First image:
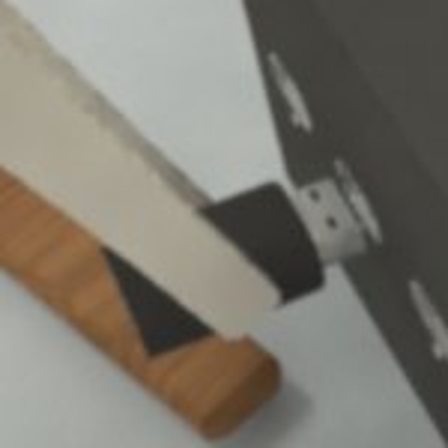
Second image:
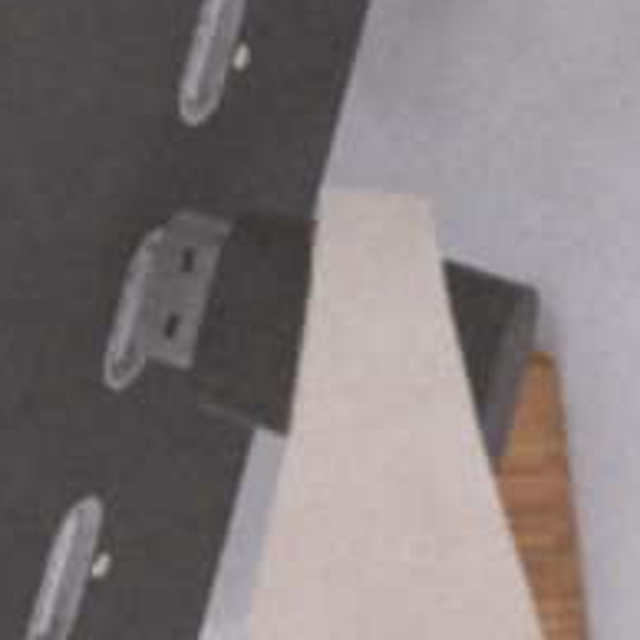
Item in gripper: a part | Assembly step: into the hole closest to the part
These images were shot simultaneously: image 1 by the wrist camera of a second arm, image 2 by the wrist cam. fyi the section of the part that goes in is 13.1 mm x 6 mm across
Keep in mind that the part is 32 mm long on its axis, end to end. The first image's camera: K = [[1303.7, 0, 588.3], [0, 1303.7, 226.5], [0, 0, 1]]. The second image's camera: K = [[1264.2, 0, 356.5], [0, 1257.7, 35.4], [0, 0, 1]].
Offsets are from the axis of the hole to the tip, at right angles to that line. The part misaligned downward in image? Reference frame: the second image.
No
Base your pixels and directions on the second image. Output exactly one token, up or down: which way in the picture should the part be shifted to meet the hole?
down
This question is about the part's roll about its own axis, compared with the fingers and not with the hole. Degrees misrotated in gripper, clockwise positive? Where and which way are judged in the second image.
+20°
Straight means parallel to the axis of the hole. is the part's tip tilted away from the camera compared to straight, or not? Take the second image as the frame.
yes
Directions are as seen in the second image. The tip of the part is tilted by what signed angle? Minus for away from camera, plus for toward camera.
-2°
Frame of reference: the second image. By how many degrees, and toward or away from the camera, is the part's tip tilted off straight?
2 degrees, away from the camera.
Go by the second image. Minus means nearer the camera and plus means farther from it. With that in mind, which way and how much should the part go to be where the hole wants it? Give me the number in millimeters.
+3 mm
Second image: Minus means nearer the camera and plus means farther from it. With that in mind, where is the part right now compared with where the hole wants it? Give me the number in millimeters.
-3 mm
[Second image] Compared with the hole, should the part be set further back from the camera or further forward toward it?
Further back
